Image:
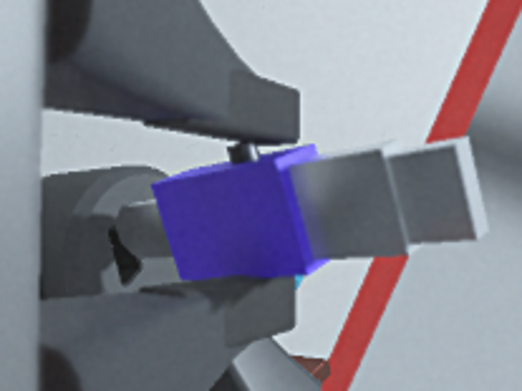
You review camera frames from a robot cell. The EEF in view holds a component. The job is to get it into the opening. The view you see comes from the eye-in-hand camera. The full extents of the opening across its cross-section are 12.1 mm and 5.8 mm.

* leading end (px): (122, 231)
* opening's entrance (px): (126, 253)
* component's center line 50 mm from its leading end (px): (315, 207)
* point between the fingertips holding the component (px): (276, 209)
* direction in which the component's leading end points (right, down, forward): [-0.74, 0.10, 0.67]
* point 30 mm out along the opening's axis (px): (238, 254)
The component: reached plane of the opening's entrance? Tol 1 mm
yes
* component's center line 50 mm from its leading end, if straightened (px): (330, 225)
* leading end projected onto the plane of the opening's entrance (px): (120, 231)
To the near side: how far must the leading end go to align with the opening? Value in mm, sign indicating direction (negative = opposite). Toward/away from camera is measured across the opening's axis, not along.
-1.6
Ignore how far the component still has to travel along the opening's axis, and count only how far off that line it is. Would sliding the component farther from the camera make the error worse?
No
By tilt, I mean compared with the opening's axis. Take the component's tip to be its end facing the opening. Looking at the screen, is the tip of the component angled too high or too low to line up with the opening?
Too low
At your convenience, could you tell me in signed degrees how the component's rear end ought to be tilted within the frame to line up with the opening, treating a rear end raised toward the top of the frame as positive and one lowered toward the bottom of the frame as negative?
-3°
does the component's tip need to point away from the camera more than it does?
no
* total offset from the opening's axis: 4.9 mm
